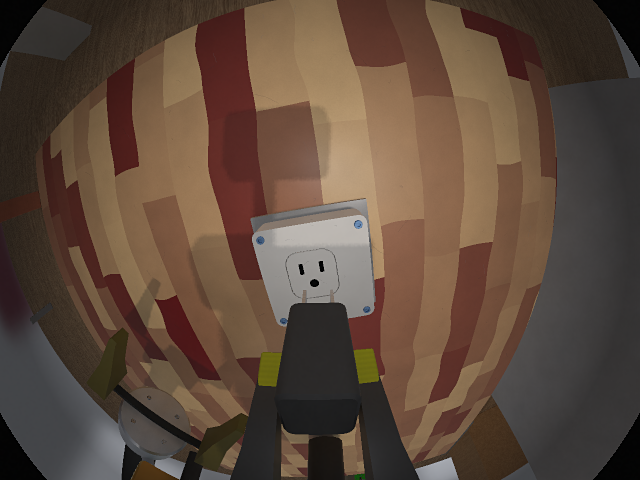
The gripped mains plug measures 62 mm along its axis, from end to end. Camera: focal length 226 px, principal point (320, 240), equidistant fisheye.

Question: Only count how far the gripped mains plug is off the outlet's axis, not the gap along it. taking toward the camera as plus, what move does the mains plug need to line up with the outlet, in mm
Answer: -1.9 mm

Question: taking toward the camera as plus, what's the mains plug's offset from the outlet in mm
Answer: +1.9 mm

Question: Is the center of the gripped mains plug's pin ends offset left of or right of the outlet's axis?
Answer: Right

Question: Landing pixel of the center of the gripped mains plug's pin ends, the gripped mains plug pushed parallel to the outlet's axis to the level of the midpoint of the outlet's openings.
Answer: (318, 272)

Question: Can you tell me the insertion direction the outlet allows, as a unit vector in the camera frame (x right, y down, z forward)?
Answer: [-0.01, -0.32, 0.95]

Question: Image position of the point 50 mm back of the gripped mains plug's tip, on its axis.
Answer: (318, 388)

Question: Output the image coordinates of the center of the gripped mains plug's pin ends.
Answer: (318, 303)

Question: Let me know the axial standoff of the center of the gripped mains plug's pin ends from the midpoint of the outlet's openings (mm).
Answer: 34.5 mm

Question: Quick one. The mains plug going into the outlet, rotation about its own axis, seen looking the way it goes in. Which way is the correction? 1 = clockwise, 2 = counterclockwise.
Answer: 2

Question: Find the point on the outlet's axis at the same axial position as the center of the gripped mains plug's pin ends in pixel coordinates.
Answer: (311, 306)

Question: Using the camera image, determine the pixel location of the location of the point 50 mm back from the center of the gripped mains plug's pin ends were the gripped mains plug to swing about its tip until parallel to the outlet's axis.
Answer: (318, 388)

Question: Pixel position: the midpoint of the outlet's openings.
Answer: (312, 275)
